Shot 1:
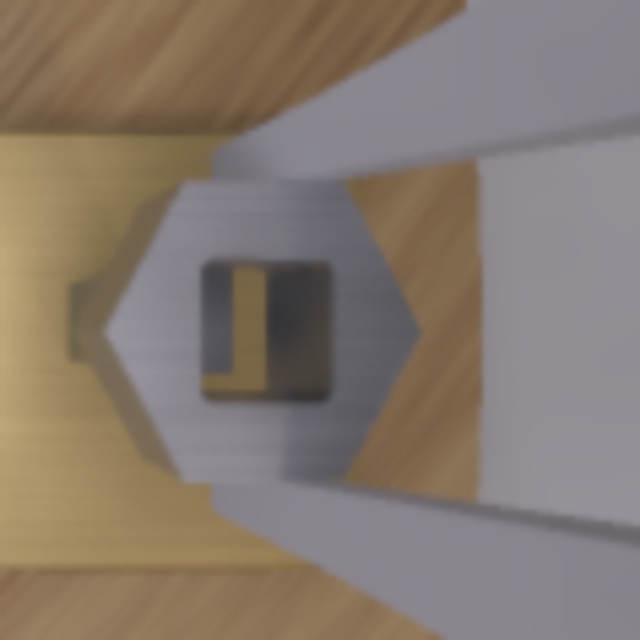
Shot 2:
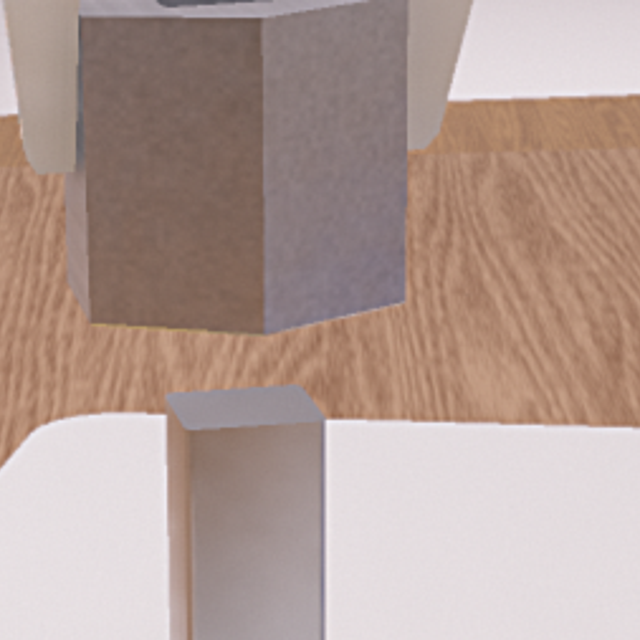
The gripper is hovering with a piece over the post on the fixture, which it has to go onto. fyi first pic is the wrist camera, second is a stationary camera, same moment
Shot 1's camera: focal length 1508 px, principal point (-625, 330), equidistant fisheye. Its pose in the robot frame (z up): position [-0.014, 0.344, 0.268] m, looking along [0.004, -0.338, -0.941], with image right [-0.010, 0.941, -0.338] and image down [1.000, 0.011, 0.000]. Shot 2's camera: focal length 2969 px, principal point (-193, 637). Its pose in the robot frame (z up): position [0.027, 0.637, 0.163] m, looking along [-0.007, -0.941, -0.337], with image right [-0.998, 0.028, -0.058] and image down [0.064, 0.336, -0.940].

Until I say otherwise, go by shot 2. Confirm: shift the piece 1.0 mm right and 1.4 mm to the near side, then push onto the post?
No. That move goes the wrong way. Move the piece 1.0 mm right and 1.4 mm to the far side. Then guide it straight on.
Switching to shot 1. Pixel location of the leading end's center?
(210, 330)
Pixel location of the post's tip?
(182, 320)
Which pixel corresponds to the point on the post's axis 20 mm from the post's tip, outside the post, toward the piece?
(217, 318)
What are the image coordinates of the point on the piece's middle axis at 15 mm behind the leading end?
(240, 330)
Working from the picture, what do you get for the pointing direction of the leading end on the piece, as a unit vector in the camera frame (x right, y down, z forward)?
[0.34, 0.00, 0.94]
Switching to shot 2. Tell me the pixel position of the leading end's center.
(232, 295)
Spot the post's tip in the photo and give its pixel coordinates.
(244, 406)
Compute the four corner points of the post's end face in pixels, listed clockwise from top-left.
(163, 393), (300, 384), (328, 420), (185, 430)
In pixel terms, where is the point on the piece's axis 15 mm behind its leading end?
(230, 126)
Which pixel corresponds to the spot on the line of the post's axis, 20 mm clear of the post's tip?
(242, 187)
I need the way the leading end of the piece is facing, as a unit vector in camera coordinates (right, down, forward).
[0.06, 0.94, 0.34]
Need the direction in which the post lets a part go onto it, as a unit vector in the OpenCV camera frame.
[0.06, 0.94, 0.34]
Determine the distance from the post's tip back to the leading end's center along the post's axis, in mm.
10.7 mm
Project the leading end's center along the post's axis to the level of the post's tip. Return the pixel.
(233, 411)
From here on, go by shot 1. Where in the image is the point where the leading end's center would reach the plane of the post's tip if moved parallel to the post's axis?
(192, 330)
